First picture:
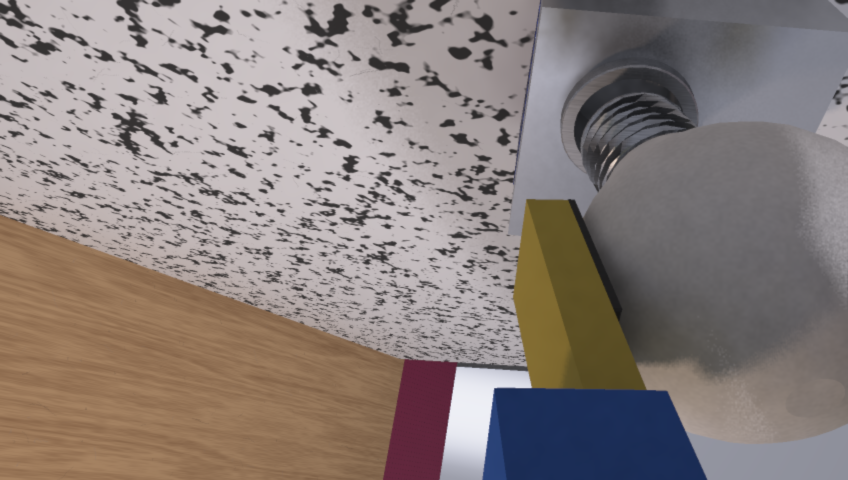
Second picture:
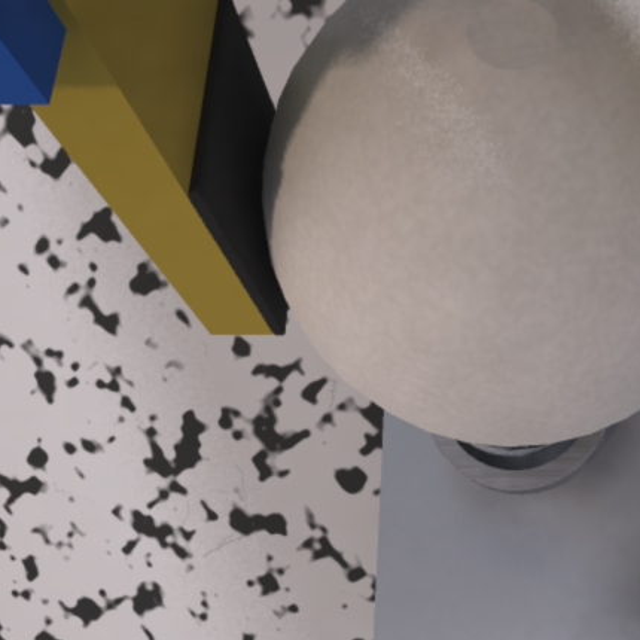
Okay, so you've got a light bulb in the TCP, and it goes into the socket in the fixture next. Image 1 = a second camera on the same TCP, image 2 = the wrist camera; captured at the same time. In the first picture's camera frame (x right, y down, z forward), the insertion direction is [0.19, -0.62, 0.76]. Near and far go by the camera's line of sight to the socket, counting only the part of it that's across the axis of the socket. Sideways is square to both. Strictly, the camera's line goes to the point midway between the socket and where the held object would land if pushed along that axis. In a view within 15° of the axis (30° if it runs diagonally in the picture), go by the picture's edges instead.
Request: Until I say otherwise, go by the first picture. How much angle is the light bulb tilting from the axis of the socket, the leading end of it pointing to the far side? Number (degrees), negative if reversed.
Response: 1.2
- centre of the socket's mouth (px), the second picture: (516, 394)
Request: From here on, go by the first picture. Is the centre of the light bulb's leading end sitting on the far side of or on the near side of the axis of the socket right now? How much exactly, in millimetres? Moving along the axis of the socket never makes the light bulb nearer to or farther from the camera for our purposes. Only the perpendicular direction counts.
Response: 0.0 mm
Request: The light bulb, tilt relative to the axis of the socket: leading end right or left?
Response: left
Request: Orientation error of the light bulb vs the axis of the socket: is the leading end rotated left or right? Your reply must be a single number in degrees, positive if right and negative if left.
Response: -11.7
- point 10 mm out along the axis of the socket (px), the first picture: (630, 148)
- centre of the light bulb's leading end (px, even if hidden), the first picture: (630, 139)
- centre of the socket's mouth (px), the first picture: (627, 128)
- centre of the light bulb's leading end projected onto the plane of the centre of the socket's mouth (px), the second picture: (518, 394)
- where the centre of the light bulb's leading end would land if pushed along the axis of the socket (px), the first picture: (628, 128)
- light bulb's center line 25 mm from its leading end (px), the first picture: (665, 188)
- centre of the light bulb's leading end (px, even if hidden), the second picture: (511, 385)
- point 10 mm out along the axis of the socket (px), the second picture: (505, 380)
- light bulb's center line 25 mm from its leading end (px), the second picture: (512, 324)
